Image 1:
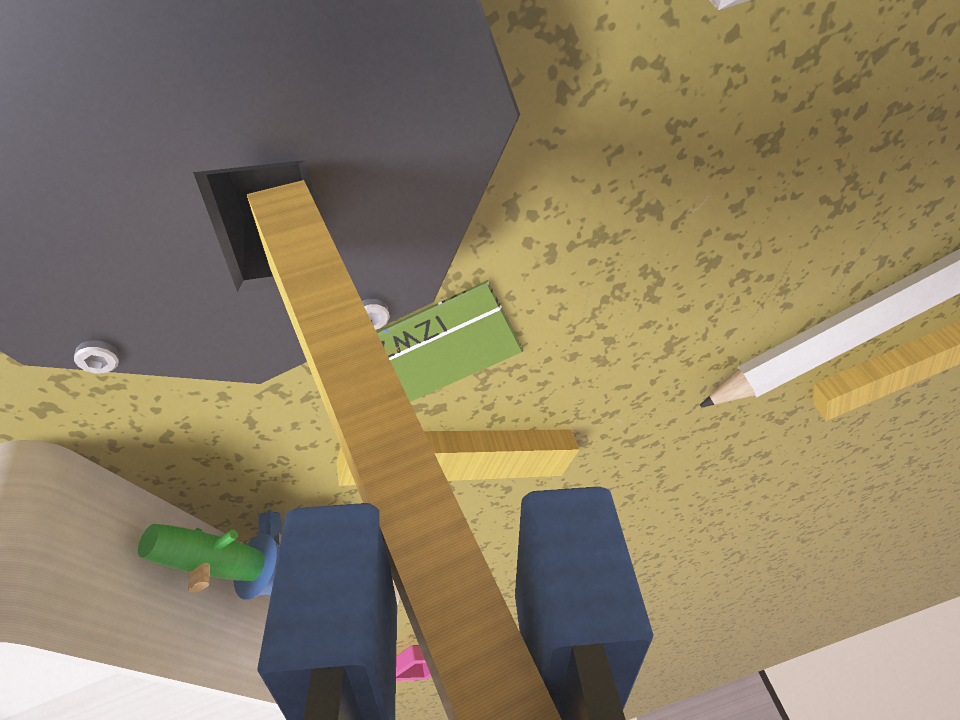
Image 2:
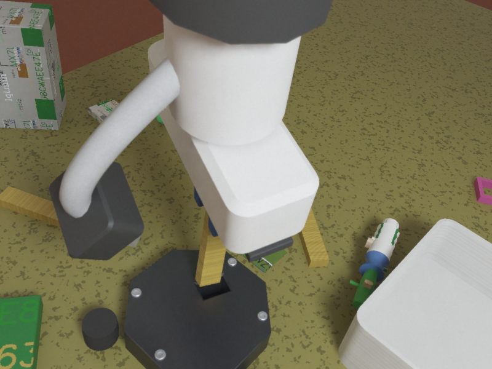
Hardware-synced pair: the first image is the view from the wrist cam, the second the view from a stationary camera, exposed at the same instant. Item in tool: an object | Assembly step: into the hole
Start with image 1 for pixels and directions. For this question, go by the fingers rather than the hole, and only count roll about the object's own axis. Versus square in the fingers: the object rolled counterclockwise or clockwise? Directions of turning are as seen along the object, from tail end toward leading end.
clockwise
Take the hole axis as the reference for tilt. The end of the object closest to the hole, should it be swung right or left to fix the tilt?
It should be swung right.
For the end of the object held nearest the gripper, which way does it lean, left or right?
right
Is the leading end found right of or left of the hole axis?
right
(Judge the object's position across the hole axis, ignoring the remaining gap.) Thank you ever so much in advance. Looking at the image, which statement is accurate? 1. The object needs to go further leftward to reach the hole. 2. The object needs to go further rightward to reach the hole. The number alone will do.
1
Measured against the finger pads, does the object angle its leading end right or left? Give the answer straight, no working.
left
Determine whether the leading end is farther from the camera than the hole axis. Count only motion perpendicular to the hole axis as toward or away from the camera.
no
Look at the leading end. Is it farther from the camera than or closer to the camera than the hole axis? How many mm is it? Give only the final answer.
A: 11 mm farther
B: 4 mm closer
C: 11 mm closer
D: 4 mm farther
B
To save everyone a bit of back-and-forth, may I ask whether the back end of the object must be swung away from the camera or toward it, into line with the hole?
Toward
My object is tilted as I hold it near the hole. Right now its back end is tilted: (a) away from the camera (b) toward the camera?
a
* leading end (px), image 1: [286, 226]
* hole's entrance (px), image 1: [269, 231]
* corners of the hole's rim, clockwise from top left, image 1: [205, 179], [299, 169], [322, 274], [243, 285]
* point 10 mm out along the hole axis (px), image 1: [270, 273]
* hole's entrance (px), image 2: [213, 286]
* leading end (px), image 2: [207, 280]
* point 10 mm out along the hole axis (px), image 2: [214, 277]
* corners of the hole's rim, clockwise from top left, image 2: [196, 283], [223, 274], [230, 289], [203, 298]
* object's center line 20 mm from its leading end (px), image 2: [211, 256]
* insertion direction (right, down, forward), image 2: [-0.13, 0.72, 0.68]
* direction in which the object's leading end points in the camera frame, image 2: [-0.17, 0.87, 0.47]
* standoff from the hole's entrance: 4 mm
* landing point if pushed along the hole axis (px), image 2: [207, 284]
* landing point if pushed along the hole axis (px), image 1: [285, 209]
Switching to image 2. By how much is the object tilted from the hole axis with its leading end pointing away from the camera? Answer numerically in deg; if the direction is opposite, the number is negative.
-15
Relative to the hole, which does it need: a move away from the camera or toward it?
toward
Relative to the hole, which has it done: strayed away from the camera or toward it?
away
